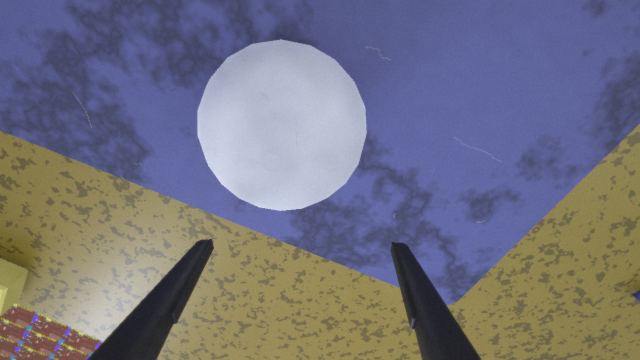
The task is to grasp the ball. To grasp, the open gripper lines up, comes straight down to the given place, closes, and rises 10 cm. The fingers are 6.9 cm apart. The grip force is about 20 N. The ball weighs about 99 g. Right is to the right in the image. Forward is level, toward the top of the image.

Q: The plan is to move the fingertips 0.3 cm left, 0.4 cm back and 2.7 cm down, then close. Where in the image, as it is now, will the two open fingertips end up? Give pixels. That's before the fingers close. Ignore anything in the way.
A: [227, 213] and [373, 215]

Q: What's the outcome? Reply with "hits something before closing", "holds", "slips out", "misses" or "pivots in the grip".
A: misses
